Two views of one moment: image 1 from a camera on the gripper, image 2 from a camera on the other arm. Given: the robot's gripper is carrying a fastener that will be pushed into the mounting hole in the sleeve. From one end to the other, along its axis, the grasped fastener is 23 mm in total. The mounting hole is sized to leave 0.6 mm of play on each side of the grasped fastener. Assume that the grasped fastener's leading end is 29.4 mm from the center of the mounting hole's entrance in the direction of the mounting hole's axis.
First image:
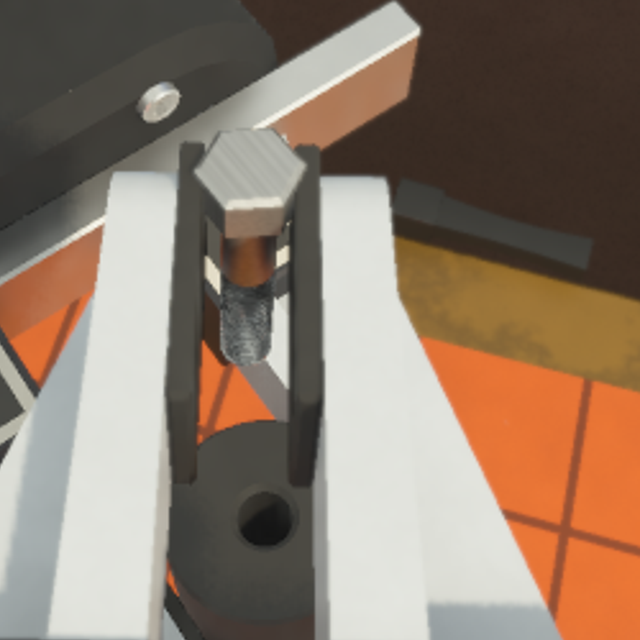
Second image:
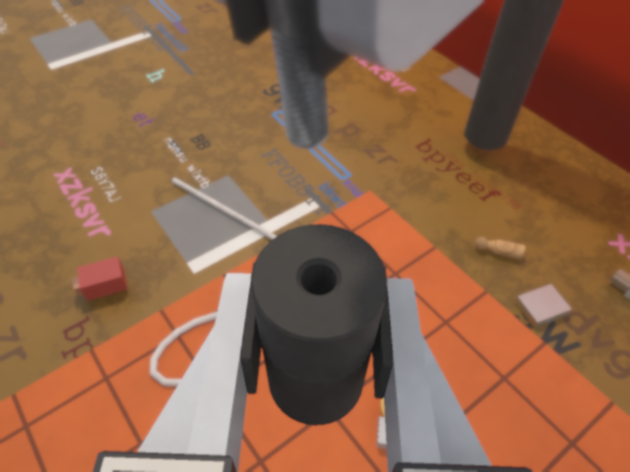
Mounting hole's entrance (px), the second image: (318, 277)

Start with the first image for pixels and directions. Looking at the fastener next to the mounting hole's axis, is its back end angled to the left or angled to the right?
Right
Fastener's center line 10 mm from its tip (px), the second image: (297, 38)
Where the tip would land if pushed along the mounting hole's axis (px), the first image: (262, 487)

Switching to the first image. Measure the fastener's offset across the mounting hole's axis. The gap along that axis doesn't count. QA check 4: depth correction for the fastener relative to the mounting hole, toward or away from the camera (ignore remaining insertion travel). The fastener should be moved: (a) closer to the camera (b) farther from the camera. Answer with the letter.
a

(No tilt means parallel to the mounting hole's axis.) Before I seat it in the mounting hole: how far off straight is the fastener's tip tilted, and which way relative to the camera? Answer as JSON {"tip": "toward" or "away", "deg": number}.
{"tip": "toward", "deg": 2}
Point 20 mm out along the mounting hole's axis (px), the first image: (254, 429)
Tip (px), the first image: (246, 344)
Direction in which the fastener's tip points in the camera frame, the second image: [0.08, 0.58, 0.81]
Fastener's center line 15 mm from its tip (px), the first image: (248, 234)
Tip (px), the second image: (307, 134)
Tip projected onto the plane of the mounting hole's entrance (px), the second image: (308, 291)
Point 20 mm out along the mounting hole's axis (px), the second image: (321, 182)
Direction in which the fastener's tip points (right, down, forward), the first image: [-0.01, 0.63, 0.77]
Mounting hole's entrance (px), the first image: (264, 516)
